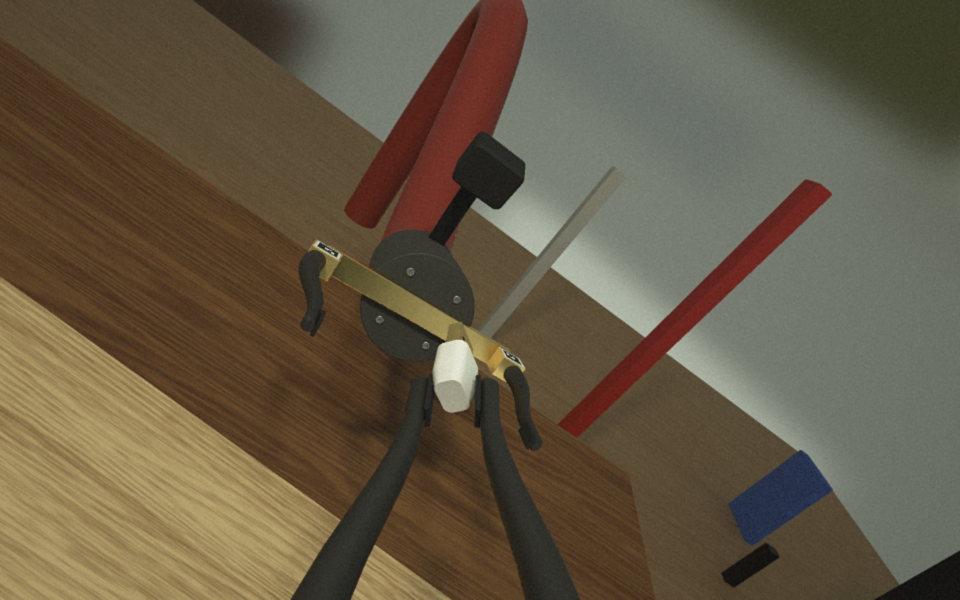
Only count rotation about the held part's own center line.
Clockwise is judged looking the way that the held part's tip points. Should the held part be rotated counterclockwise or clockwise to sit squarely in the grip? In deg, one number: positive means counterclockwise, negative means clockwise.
-20
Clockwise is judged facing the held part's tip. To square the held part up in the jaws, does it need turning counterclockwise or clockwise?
Counterclockwise
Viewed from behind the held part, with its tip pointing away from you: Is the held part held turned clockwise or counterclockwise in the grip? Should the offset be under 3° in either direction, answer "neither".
Counterclockwise
